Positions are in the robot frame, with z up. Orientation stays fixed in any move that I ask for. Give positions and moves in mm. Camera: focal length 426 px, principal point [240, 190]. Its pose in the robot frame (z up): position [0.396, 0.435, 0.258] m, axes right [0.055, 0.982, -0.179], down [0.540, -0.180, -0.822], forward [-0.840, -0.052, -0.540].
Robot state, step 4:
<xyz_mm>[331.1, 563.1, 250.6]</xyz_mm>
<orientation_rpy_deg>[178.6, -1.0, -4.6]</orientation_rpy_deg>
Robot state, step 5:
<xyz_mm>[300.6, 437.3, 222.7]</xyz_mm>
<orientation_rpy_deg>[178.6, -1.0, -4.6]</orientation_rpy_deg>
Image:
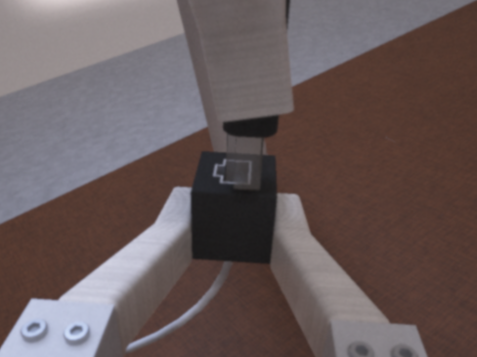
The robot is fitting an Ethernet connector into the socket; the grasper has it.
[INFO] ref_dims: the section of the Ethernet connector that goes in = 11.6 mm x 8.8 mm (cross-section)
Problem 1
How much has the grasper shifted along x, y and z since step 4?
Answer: [-30.5, -125.8, -27.9]
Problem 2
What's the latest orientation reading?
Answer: [178.6, -1.0, -4.6]
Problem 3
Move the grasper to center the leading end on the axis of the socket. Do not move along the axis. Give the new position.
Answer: [291.4, 435.1, 223.2]
